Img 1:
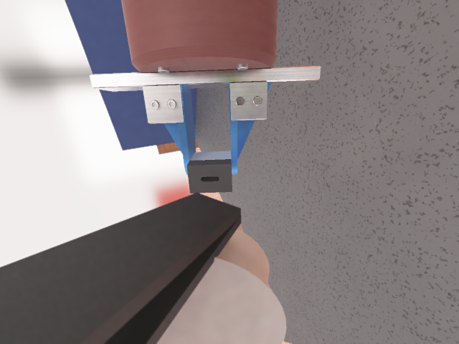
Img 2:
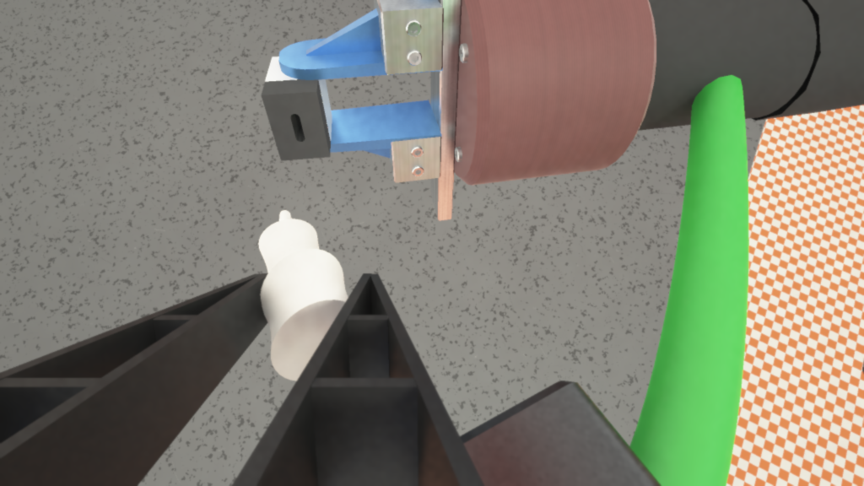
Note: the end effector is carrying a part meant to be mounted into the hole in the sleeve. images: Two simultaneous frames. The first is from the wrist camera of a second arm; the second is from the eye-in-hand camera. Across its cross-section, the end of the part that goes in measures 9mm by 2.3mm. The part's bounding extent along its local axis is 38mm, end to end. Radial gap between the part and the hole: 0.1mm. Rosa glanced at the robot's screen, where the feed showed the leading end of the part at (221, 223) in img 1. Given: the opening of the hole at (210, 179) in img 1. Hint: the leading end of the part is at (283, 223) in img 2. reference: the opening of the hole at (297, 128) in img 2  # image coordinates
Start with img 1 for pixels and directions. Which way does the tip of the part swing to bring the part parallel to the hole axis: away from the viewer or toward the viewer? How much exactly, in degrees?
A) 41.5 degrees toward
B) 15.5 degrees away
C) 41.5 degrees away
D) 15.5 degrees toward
D

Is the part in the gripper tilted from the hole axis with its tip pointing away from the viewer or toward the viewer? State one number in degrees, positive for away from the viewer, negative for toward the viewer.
15.5

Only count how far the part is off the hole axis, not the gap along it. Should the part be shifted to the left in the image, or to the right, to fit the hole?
It should be shifted to the left.

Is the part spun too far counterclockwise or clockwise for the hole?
Clockwise

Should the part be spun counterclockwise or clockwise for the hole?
Counterclockwise

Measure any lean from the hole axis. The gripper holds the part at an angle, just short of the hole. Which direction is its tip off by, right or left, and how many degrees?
Right, 4.4 degrees

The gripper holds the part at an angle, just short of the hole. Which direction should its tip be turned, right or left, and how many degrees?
Left, 4.4 degrees

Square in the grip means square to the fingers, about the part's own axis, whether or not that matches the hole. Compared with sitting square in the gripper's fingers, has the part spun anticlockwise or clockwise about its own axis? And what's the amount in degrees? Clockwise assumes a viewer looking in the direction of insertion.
17.5 degrees clockwise

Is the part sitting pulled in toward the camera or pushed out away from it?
Pushed out away from the camera, 1 mm.
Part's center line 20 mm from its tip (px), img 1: (215, 252)
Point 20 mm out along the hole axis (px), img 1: (205, 198)
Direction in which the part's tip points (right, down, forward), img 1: [0.03, -0.08, 1.00]
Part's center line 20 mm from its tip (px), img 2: (299, 278)
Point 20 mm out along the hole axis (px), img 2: (291, 168)
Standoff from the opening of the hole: 33 mm
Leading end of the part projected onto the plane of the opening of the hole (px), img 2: (294, 148)
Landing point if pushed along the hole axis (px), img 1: (223, 183)
